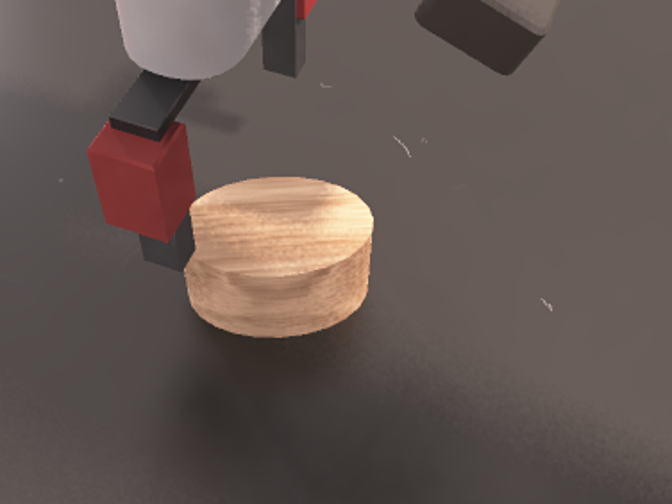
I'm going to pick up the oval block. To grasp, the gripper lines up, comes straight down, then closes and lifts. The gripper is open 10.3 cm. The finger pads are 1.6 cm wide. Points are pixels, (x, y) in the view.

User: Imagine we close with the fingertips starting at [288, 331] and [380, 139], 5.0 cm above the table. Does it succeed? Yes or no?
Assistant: No
